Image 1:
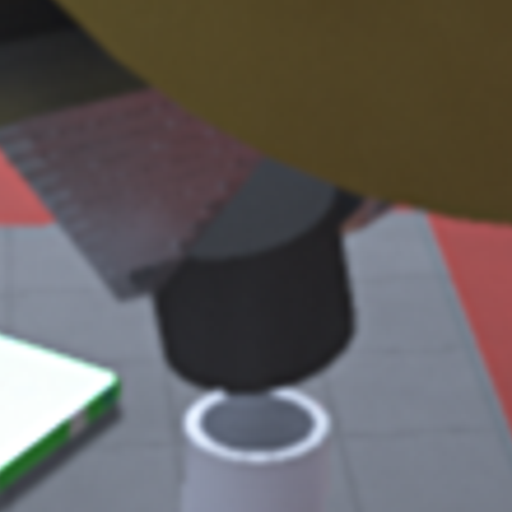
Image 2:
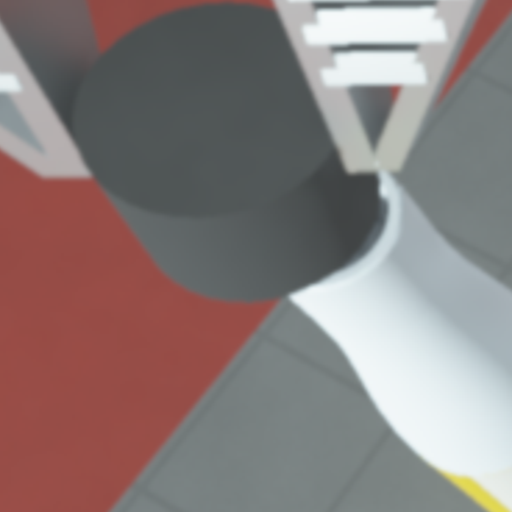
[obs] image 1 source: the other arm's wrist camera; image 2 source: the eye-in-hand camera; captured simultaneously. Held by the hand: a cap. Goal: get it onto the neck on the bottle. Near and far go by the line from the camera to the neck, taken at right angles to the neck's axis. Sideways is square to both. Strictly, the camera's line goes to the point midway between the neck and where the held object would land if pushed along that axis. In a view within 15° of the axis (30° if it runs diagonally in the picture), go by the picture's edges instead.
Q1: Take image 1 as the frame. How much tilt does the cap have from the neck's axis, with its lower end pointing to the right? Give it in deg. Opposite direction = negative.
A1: 9

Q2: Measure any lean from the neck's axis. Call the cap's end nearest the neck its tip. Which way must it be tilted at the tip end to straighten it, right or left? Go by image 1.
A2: left

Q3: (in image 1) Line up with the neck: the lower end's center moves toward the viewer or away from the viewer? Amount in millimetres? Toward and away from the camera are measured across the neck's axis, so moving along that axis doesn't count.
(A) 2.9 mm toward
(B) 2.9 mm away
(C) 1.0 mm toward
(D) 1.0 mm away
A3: A

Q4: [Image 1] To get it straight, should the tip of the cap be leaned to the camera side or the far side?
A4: Lean it 8° to the camera side.
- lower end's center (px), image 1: (259, 334)
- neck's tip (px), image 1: (257, 422)
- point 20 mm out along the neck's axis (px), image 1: (260, 252)
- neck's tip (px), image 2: (326, 220)
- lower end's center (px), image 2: (263, 201)
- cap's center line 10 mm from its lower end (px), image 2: (236, 148)
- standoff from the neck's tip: 8.9 mm
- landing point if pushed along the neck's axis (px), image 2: (304, 241)
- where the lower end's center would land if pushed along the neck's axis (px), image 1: (258, 408)

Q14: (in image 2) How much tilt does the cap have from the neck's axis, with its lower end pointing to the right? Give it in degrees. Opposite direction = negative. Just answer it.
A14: -9

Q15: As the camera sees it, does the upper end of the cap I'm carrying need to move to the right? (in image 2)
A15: No
